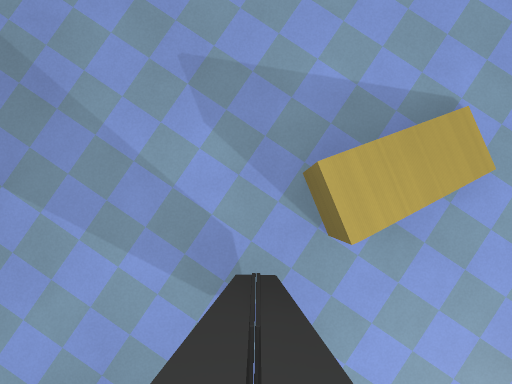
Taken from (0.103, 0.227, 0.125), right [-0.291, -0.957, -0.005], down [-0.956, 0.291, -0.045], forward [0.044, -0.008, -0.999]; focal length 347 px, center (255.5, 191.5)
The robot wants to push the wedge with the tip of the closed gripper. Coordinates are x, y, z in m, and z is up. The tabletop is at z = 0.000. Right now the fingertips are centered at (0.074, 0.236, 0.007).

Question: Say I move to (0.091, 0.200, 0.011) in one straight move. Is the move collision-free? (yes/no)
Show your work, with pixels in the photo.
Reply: Path of the gripper's tip: (255, 297) to (347, 217)
Height above the table: 0.007 m to 0.011 m
After 0.022 m, a finger hits the wedge at (347, 242).
Answer: no
